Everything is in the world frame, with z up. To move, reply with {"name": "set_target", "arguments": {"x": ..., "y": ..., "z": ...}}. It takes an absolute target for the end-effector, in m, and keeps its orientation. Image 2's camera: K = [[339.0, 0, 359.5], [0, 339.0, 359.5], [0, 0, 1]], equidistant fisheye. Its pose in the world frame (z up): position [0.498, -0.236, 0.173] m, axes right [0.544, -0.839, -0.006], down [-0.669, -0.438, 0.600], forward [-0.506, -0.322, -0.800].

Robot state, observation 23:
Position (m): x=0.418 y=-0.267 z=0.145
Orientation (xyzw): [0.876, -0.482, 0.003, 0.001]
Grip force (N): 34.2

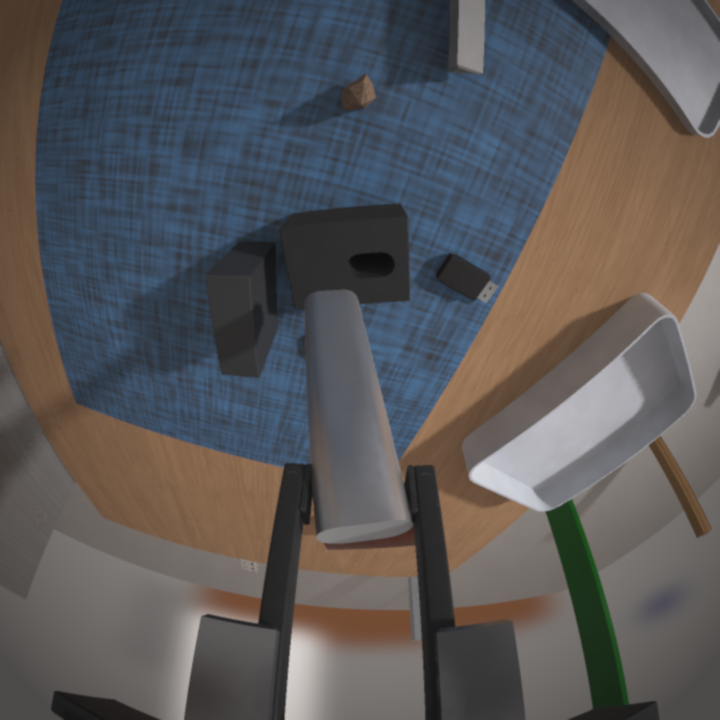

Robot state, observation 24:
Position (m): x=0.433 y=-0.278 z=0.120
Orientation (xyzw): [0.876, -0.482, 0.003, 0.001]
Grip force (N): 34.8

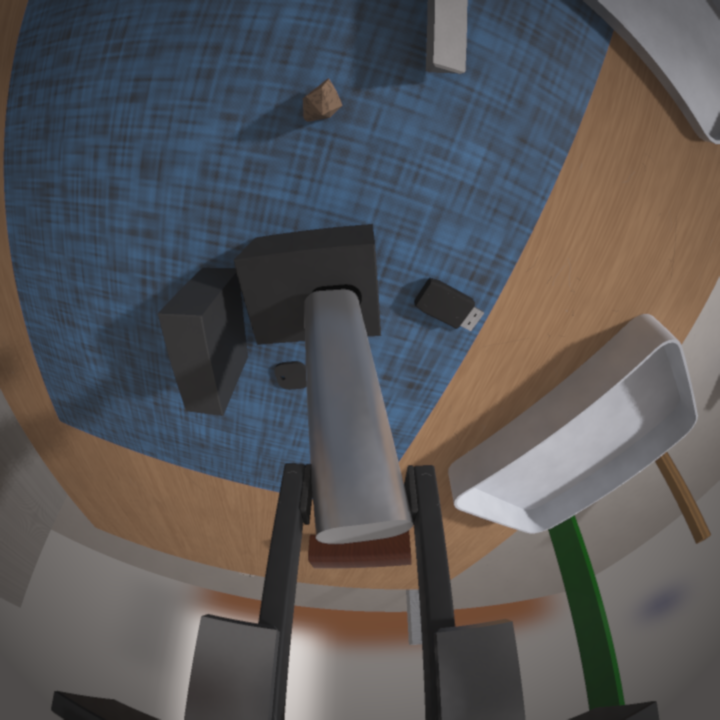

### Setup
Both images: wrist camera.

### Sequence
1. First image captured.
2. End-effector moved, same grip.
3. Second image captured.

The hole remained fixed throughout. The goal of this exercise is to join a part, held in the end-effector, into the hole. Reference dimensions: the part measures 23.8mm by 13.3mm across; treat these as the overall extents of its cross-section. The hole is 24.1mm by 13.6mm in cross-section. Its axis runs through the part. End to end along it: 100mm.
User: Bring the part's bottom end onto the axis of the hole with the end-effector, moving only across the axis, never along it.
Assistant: {"name": "set_target", "arguments": {"x": 0.434, "y": -0.279, "z": 0.120}}
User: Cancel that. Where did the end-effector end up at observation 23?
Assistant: x=0.418 y=-0.267 z=0.145
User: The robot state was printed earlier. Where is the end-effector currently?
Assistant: x=0.433 y=-0.278 z=0.120
